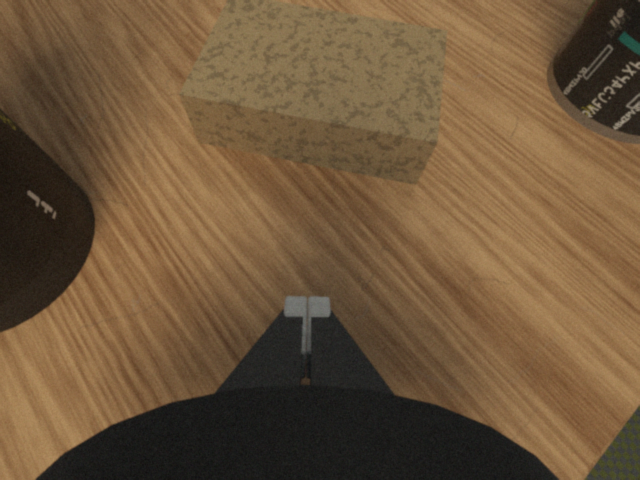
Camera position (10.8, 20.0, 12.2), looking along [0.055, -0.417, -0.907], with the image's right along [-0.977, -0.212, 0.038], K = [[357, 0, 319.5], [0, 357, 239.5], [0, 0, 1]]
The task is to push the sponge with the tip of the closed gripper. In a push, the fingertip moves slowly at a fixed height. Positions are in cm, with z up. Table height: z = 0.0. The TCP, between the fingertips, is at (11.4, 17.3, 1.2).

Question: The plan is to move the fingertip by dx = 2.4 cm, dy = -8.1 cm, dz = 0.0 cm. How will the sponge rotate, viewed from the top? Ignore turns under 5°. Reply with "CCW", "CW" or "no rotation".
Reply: CW

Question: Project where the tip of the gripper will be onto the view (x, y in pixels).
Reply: (295, 104)

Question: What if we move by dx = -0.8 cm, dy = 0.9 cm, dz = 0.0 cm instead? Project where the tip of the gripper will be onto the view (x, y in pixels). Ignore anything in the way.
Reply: (328, 341)

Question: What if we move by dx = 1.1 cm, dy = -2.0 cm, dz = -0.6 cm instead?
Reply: (289, 248)
